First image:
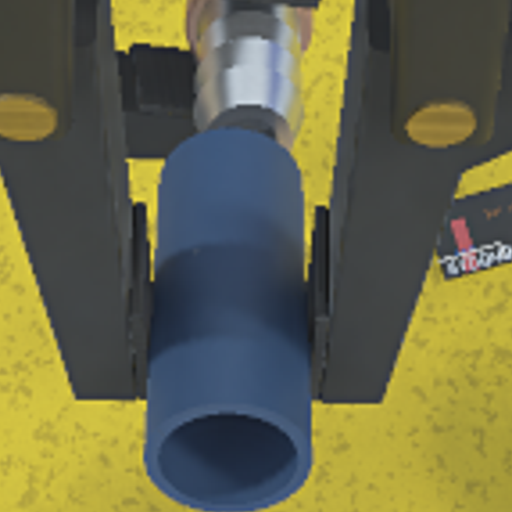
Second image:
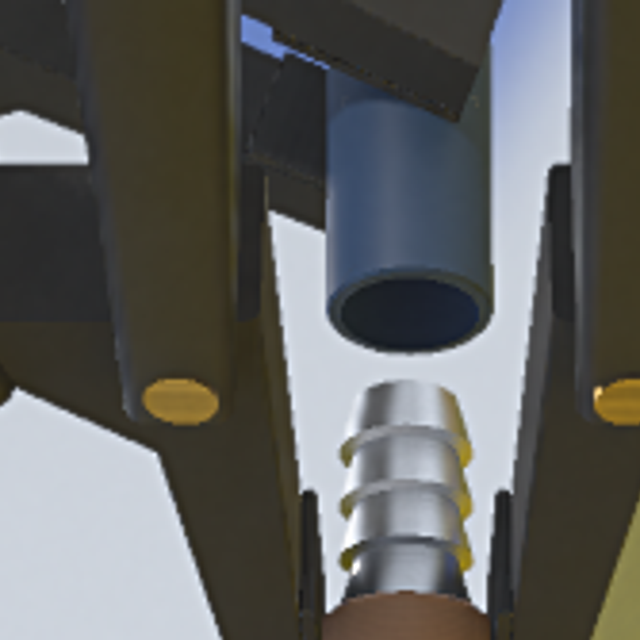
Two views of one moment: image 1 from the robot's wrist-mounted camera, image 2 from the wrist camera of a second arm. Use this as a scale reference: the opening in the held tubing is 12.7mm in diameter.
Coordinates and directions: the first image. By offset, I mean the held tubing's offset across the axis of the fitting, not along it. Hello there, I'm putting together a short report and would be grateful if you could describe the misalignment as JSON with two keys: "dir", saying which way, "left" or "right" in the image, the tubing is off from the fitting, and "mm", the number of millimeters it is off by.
{"dir": "left", "mm": 2}

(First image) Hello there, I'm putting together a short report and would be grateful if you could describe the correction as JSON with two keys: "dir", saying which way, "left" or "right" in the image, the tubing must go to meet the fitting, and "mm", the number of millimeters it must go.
{"dir": "right", "mm": 2}
